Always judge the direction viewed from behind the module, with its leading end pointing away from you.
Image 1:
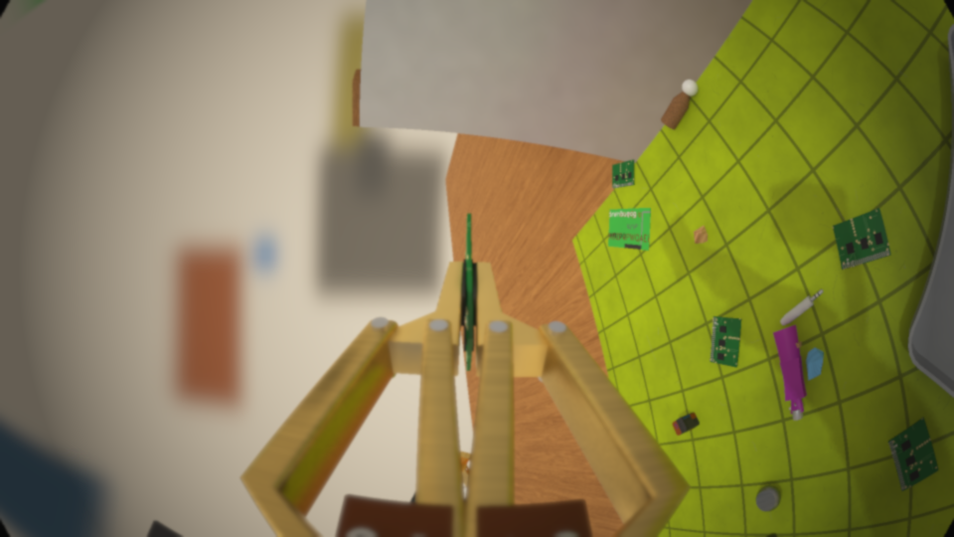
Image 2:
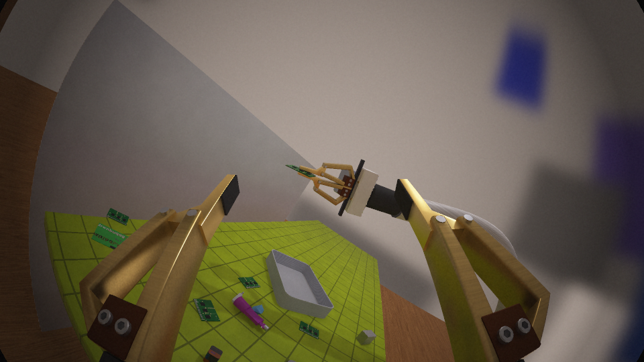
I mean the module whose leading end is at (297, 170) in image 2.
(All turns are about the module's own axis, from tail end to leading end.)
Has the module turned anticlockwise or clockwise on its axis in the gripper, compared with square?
anticlockwise
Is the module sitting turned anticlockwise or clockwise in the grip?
anticlockwise
